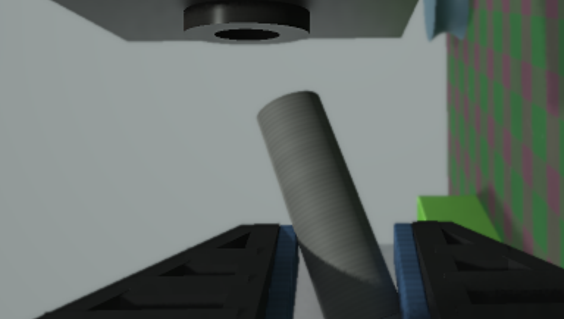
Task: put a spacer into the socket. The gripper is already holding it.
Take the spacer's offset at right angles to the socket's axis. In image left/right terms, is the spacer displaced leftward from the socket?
No
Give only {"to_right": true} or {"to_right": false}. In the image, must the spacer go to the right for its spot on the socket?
{"to_right": false}
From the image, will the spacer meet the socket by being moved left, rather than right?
Yes
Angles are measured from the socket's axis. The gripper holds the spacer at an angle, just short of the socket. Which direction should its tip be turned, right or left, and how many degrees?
Right, 18 degrees
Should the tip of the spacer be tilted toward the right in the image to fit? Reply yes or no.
yes
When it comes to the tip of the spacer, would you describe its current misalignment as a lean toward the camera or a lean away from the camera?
Away
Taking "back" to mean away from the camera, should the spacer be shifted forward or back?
back
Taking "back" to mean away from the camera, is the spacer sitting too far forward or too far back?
too far forward
